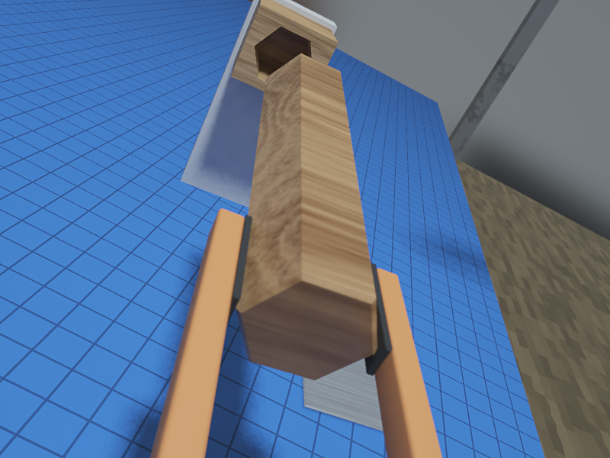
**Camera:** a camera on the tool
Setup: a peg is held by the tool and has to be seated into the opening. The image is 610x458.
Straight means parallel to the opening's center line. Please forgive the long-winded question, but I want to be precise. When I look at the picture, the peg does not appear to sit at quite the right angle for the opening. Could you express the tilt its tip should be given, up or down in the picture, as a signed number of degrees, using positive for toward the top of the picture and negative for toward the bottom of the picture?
-6.9°
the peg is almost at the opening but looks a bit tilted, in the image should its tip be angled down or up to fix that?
its tip should be angled down.
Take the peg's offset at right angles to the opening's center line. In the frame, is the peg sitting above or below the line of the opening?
Above
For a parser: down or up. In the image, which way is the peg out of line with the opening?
up
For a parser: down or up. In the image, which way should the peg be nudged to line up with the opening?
down
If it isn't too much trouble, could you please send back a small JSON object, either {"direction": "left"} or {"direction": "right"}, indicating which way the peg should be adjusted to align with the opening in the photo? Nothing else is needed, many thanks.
{"direction": "left"}
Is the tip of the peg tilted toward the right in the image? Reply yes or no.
yes
